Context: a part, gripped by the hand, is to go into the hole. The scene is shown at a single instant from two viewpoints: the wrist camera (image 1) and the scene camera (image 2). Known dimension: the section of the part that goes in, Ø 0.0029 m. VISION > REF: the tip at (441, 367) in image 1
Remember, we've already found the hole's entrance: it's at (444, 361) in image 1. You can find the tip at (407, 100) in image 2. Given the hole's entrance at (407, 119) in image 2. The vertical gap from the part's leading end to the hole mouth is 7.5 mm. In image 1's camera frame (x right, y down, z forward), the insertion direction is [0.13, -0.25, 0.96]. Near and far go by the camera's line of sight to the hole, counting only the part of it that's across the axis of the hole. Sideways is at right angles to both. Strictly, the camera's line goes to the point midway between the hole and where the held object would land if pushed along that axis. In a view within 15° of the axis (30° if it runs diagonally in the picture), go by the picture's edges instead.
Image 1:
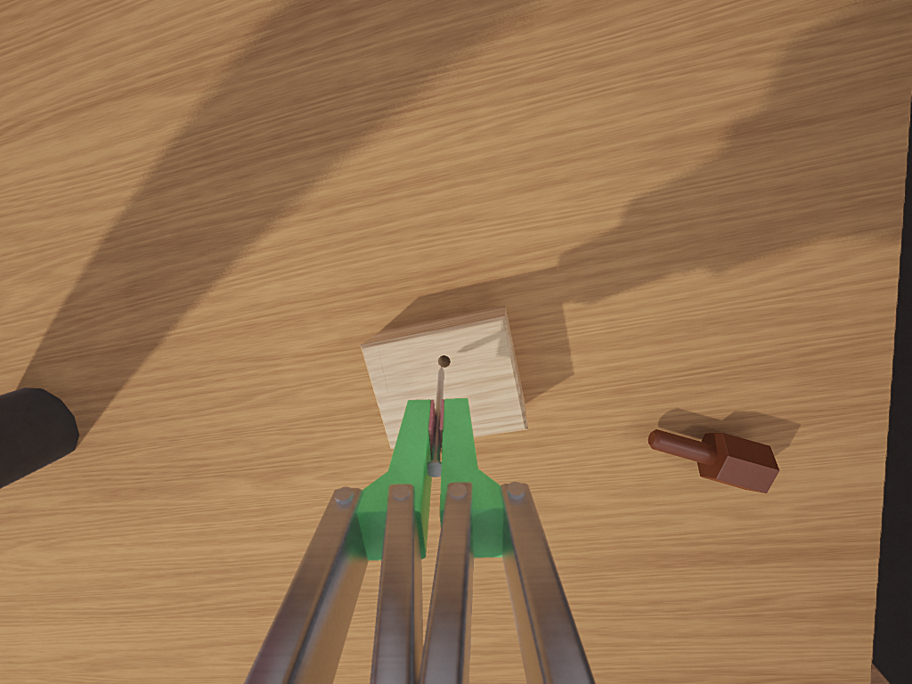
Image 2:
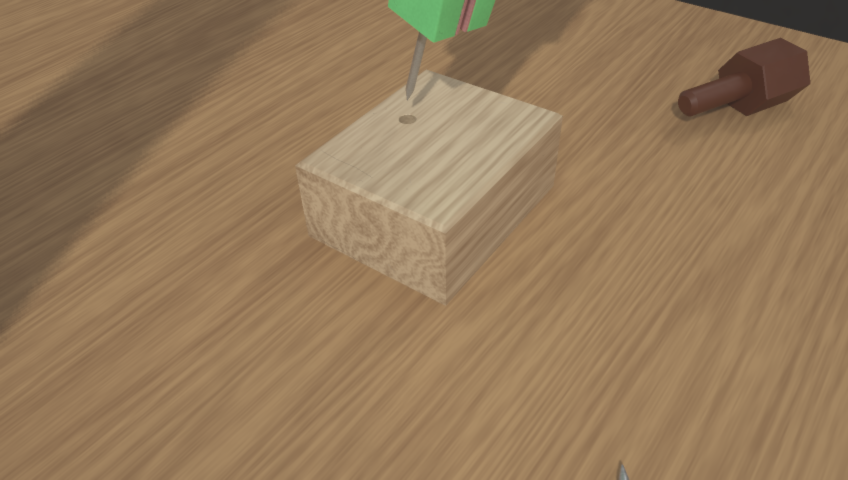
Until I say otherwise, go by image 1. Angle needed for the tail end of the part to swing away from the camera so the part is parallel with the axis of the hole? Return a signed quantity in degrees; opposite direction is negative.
-8
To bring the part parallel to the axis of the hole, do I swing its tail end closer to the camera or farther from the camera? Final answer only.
Closer
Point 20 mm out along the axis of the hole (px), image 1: (436, 375)
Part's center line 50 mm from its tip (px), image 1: (436, 443)
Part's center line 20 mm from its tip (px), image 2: (420, 47)
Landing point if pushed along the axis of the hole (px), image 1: (444, 362)
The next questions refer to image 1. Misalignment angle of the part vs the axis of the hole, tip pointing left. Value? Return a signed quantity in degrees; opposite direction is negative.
12
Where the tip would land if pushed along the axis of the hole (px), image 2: (408, 119)
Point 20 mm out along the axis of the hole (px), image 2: (405, 65)
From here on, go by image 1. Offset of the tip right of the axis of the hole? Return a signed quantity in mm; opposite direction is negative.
0.1
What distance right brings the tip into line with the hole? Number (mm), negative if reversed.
-0.1
